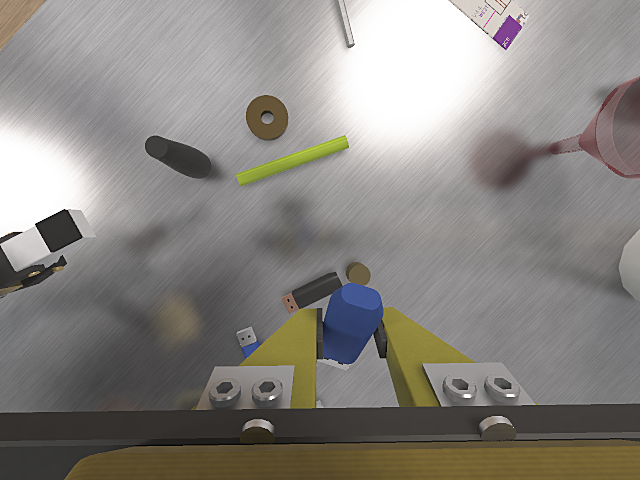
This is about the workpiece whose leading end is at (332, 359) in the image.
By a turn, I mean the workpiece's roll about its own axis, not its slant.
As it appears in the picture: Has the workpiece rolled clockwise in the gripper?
Yes

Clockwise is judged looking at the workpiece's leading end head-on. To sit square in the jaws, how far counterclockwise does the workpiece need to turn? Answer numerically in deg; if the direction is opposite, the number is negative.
-16.9

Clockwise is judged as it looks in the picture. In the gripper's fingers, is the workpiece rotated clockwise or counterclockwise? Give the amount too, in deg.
Clockwise, 16.9°

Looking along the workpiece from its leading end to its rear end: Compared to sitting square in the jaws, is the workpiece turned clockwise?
No
